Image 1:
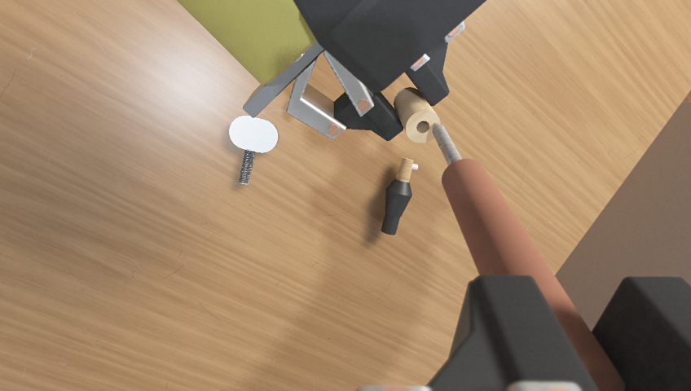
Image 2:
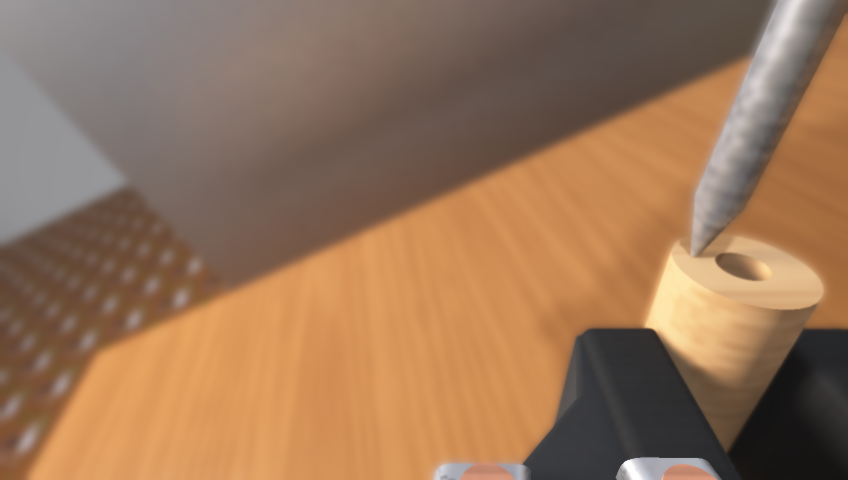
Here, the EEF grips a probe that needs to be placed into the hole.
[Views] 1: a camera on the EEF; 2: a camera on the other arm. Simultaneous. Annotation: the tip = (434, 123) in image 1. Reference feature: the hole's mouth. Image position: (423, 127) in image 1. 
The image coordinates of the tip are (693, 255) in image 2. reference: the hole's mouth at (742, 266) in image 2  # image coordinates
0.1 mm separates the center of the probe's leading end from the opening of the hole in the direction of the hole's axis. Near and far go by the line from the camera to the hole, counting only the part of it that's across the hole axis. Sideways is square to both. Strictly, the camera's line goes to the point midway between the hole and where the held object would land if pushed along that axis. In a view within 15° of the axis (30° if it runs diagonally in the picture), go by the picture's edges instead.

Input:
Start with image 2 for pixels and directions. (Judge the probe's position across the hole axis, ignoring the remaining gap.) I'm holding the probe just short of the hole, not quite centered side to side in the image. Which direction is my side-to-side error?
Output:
Leftward.
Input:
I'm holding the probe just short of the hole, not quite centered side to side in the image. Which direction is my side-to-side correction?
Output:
Rightward.
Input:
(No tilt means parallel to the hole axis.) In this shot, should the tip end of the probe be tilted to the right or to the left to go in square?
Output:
It should be tilted to the right.
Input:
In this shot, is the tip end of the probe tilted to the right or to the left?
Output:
It's tilted to the left.
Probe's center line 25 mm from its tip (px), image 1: (450, 153)
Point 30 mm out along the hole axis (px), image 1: (445, 165)
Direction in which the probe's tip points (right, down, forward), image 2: [-0.02, 0.82, 0.57]
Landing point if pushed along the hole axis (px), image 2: (693, 256)
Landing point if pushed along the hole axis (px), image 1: (434, 123)
